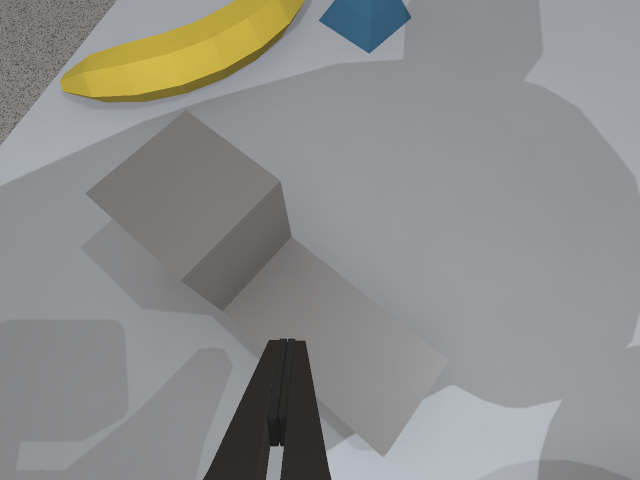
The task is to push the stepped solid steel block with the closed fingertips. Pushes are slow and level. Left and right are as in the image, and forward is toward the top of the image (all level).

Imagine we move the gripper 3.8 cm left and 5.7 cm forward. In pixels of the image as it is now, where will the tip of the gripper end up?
[187, 183]

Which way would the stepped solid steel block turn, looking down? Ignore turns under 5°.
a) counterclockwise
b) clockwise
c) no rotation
b
